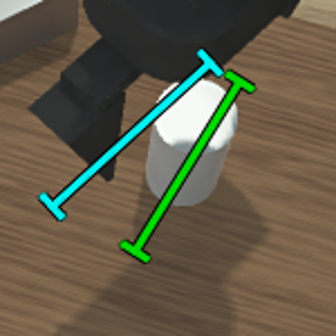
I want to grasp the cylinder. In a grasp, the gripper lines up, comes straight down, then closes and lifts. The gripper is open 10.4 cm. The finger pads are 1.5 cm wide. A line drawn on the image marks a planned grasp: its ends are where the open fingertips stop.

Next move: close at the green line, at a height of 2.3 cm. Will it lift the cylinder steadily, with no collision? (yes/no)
yes
